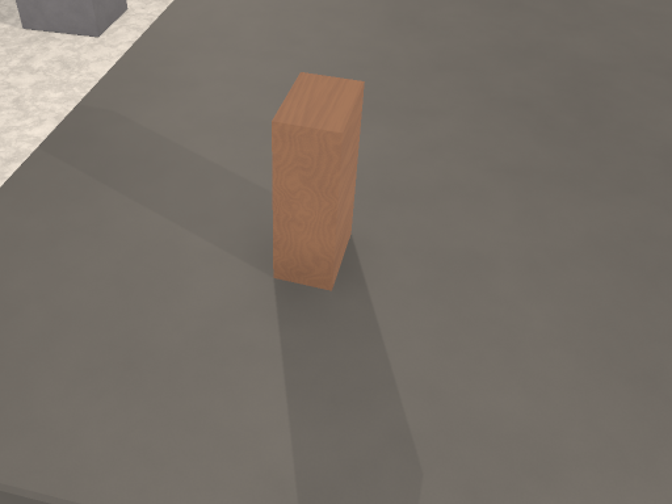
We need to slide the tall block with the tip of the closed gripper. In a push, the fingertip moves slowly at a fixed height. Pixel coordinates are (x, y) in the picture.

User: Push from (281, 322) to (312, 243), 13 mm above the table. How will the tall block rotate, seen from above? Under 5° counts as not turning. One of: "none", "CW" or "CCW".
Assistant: none
